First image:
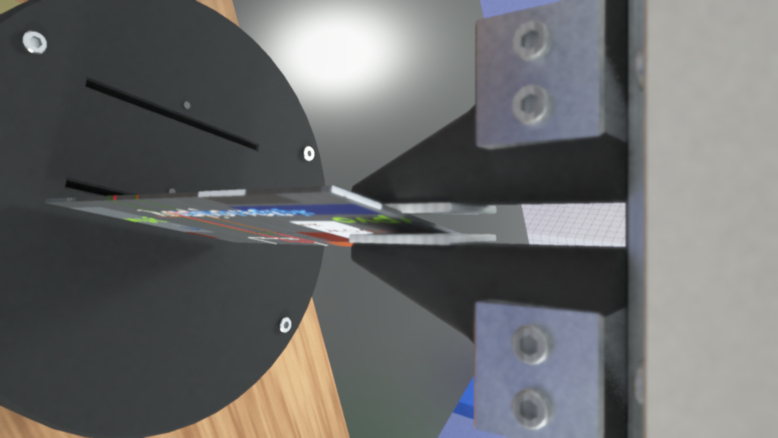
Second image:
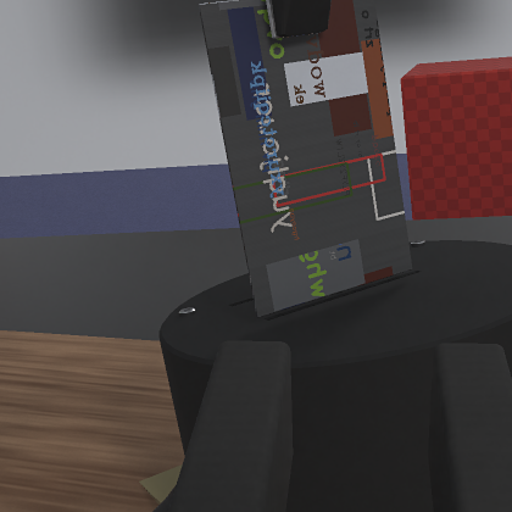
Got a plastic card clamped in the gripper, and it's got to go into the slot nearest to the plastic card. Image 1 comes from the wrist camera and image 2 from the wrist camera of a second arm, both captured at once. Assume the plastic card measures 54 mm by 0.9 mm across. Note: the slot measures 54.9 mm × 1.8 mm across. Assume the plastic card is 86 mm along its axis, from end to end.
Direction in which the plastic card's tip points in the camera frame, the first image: [-0.81, 0.00, 0.58]
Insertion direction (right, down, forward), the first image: [-0.81, 0.00, 0.58]
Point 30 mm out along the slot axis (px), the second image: [331, 198]
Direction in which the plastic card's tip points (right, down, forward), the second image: [0.14, 0.96, 0.24]
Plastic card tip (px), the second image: [338, 292]
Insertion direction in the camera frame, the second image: [0.14, 0.96, 0.24]
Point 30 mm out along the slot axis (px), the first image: [240, 205]
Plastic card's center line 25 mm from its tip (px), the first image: [213, 224]
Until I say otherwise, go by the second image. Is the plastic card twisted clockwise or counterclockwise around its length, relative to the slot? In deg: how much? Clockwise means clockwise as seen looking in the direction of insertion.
1° clockwise
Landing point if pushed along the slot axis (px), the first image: [146, 223]
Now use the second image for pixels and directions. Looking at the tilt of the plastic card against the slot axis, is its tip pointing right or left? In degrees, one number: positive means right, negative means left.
0
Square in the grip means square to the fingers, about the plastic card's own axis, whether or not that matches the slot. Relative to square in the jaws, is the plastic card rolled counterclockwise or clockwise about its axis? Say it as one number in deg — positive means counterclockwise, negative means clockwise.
-11
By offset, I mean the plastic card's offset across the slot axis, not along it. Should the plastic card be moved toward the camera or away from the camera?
away from the camera
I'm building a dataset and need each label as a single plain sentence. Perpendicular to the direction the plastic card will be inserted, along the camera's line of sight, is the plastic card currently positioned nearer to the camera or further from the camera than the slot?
It is positioned nearer to the camera.
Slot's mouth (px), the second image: [346, 293]
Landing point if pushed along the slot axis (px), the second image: [340, 301]
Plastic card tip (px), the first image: [152, 223]
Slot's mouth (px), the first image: [168, 207]
